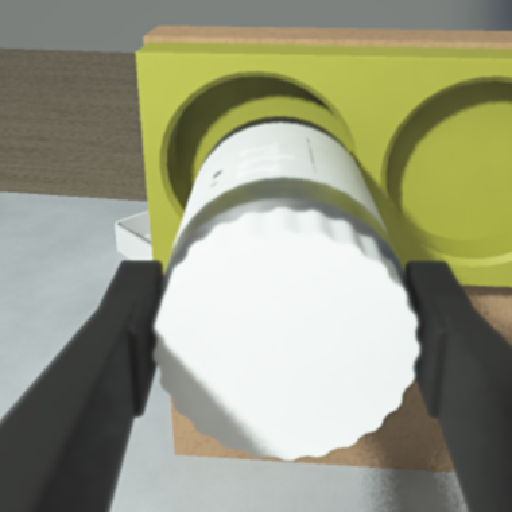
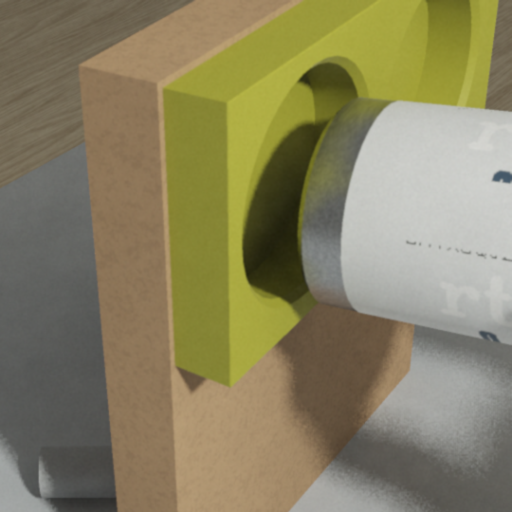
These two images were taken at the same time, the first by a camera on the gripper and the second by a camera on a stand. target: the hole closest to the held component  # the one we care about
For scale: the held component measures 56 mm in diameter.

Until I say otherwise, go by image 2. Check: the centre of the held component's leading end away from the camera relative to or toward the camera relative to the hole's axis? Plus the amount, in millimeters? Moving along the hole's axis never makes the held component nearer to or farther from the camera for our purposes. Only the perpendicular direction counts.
Away, 10.2 mm
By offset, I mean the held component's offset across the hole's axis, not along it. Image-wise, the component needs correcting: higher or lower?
Higher
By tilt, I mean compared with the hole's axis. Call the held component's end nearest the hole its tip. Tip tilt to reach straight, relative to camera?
1.6° away from the camera.
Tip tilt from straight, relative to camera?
1.6° toward the camera.
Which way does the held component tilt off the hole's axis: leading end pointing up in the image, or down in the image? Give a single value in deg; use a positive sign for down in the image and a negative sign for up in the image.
6.0
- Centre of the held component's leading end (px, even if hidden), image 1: (279, 196)
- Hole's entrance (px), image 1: (258, 170)
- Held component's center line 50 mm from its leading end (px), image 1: (281, 258)
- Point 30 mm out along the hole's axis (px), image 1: (248, 207)
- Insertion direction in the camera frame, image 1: [0.08, -0.41, 0.91]
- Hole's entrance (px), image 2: (310, 185)
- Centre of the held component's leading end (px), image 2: (340, 201)
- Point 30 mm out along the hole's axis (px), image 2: (419, 214)
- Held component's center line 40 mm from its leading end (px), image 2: (492, 225)
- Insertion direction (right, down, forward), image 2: [-0.77, -0.29, 0.57]
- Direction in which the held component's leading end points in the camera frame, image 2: [-0.80, -0.19, 0.56]
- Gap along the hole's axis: 4.8 mm
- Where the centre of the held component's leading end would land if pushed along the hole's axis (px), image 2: (323, 197)
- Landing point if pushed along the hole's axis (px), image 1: (280, 190)
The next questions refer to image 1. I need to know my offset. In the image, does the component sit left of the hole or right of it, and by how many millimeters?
Right of it, 8.8 mm
